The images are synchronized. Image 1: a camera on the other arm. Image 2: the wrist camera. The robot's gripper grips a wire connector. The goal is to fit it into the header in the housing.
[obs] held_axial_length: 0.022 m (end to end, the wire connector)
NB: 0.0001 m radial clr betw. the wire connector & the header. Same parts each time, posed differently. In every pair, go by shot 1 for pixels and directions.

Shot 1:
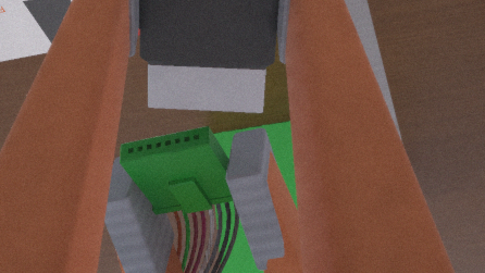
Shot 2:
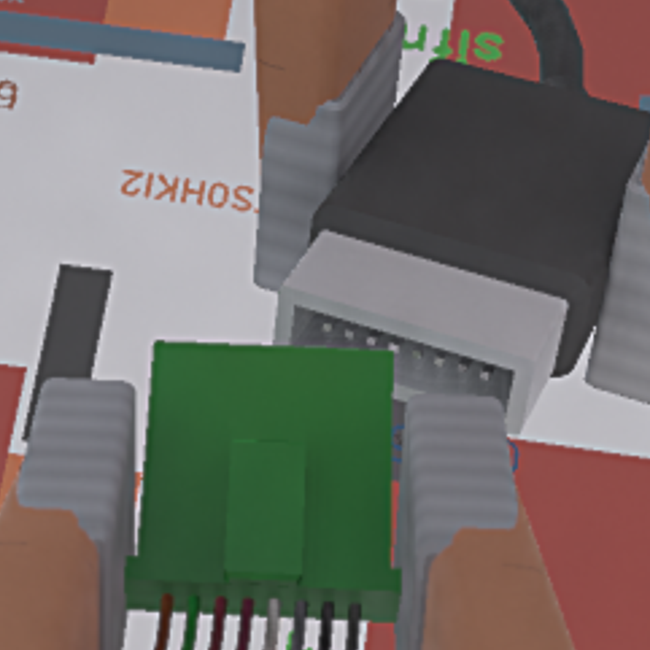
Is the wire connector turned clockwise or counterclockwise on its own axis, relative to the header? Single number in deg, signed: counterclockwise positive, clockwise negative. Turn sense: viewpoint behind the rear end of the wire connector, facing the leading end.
0
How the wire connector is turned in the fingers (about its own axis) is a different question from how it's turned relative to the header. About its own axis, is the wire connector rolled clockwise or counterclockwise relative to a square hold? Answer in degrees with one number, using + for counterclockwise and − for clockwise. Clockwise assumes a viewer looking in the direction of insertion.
0
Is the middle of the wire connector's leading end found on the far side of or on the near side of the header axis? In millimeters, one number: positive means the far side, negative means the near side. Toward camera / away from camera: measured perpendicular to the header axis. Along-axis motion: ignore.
-2.9
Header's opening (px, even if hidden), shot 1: [205, 98]
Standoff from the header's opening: 9.2 mm

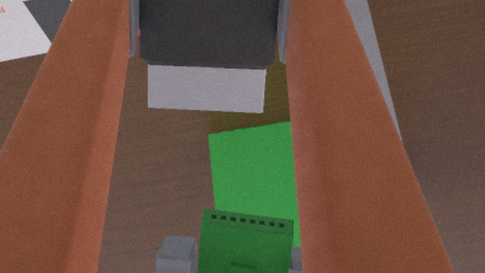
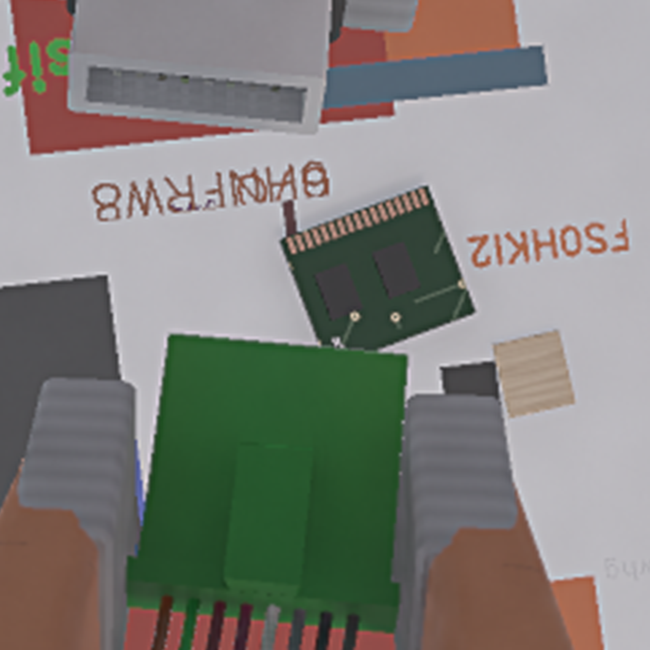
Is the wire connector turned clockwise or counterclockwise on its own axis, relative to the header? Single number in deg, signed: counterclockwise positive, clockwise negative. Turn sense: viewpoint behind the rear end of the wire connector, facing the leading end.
4
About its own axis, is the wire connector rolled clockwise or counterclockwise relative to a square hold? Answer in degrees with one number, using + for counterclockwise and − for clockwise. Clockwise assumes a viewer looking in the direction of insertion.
0
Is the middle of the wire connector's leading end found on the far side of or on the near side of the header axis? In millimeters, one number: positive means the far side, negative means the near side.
-2.6
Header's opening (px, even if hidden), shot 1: [205, 98]
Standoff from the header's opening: 28.1 mm

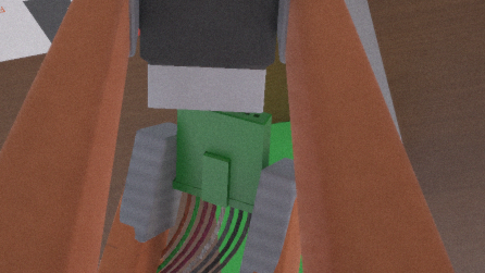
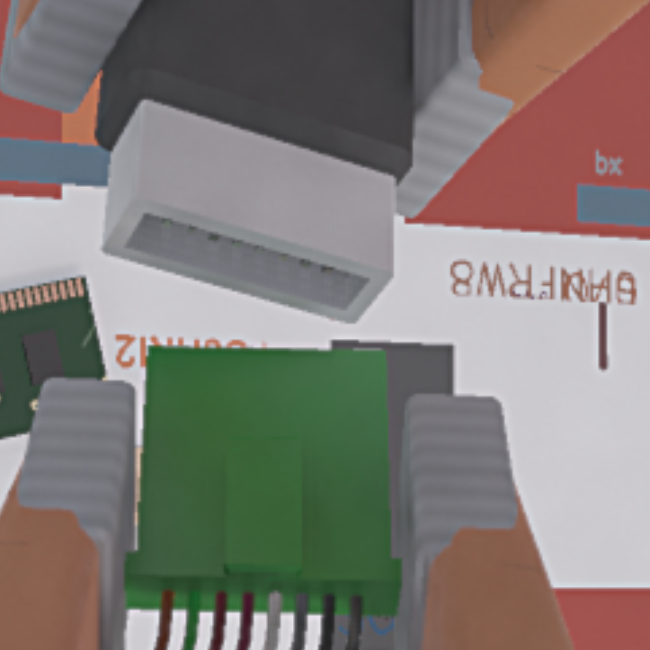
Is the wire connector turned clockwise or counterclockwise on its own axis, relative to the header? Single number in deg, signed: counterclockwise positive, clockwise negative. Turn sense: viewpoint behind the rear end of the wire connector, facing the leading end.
22
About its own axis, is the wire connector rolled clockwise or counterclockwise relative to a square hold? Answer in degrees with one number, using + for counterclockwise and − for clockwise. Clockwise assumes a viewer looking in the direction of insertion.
0
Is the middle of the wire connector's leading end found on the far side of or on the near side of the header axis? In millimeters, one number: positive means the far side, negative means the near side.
5.0
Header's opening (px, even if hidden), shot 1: [205, 98]
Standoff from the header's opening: 5.4 mm

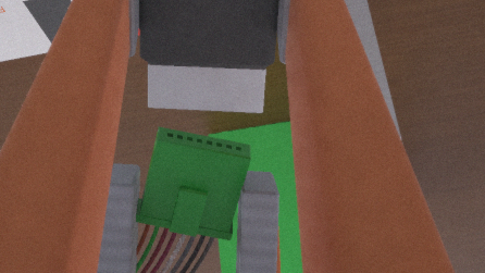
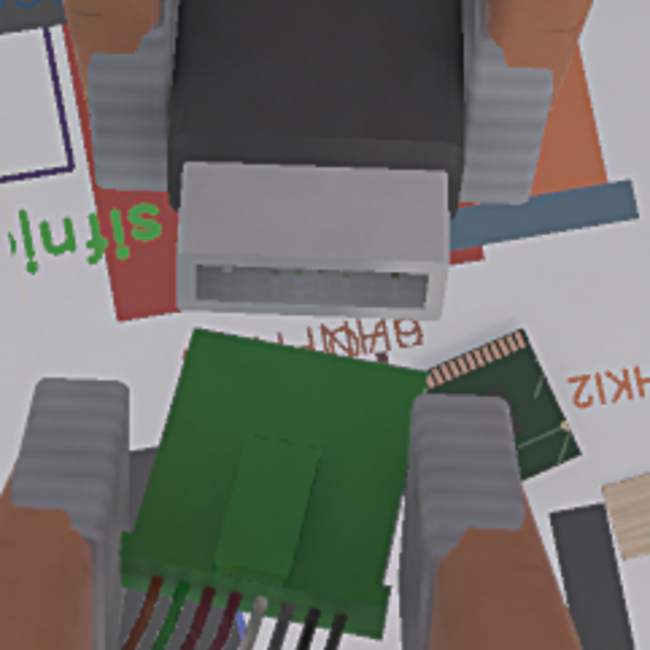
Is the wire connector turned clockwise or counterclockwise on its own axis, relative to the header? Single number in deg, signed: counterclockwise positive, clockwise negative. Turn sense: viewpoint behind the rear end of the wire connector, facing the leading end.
0
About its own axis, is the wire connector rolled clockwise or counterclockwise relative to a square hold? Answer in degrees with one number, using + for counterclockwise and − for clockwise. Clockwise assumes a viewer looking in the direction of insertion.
0
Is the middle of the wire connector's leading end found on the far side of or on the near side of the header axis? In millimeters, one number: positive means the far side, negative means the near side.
-1.8
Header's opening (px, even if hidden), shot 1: [205, 98]
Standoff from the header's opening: 9.2 mm
